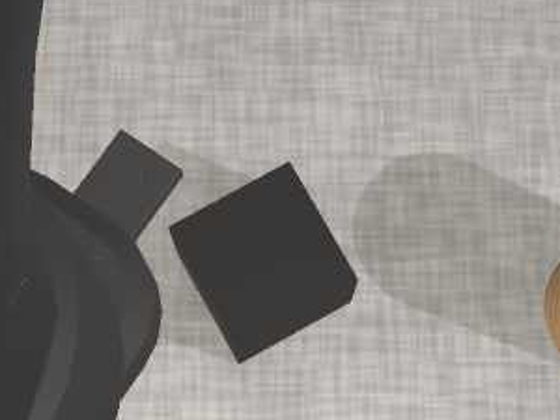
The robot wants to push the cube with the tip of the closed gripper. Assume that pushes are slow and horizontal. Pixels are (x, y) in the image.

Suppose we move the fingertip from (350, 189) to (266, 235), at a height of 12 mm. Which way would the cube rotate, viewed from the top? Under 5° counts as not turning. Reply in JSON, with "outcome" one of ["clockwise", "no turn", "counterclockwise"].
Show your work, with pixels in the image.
In the image, it goes mostly left.
The center of mass is at (263, 266). Projected to the push's height, it's at (263, 271).
The push's line passes above the center of mass.
Pushing left, above the center of mass, turns it counterclockwise.
Answer: {"outcome": "counterclockwise"}
